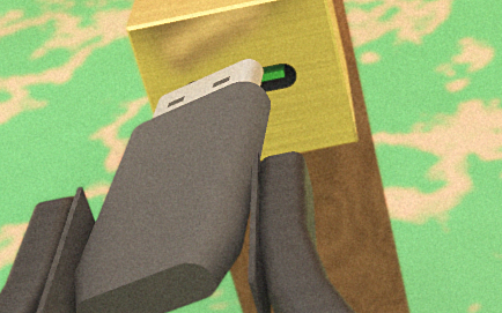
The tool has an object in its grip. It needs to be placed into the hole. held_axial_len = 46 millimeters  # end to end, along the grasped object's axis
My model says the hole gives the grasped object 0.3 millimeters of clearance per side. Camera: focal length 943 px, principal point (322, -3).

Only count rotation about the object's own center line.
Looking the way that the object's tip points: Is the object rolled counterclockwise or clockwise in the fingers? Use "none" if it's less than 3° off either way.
Counterclockwise
